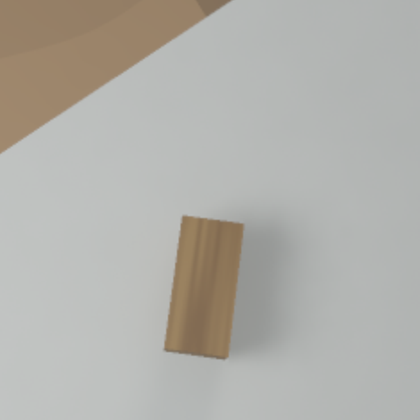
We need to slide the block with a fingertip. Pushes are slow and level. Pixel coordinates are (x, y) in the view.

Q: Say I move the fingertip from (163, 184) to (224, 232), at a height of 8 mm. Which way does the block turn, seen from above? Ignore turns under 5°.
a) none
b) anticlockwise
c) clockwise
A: c
